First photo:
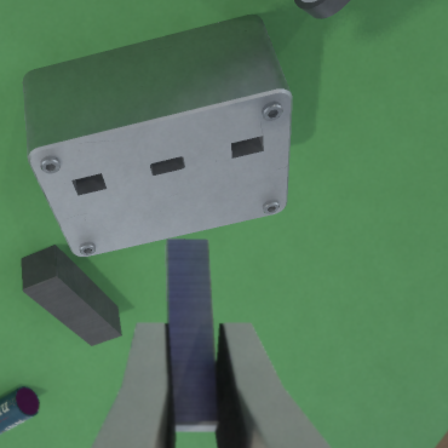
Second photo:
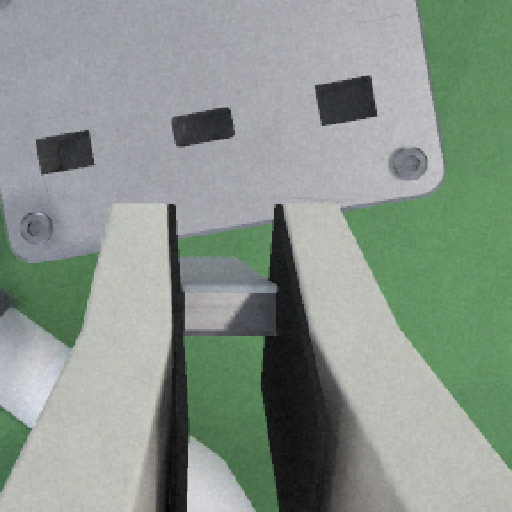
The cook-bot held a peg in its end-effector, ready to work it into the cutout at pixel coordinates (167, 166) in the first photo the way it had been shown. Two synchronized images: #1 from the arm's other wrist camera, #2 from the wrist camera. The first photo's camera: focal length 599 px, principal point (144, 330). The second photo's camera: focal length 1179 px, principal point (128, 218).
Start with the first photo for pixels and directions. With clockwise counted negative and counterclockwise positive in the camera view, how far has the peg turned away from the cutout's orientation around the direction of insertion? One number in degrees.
-10°
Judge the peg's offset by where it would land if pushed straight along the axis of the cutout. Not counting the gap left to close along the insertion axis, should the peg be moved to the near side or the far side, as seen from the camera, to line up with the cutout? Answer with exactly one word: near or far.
far
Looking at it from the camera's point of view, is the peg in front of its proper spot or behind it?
front
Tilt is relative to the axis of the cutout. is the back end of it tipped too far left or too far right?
left
